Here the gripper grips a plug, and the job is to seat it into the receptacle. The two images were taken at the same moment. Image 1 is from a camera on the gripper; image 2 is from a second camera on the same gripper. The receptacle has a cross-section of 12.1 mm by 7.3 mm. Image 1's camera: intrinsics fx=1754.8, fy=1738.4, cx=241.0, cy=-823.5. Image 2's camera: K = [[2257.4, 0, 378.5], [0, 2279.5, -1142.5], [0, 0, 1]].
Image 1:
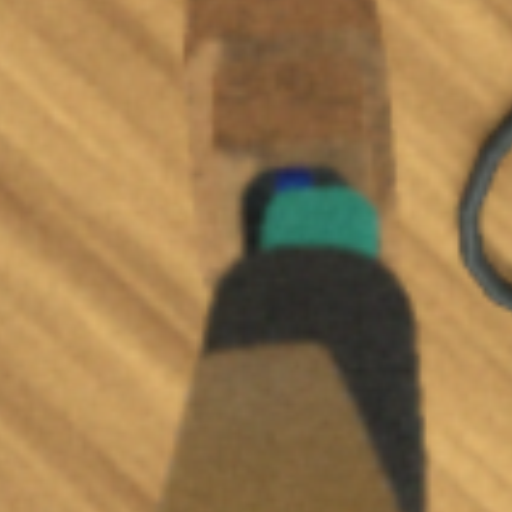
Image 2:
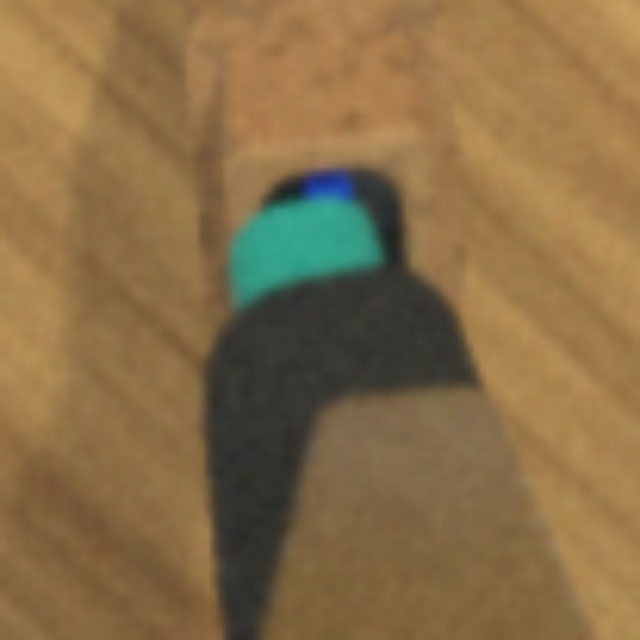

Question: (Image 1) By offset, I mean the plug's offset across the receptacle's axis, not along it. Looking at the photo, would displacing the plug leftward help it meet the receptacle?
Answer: Yes

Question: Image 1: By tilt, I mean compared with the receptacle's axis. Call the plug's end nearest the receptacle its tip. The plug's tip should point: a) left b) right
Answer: a
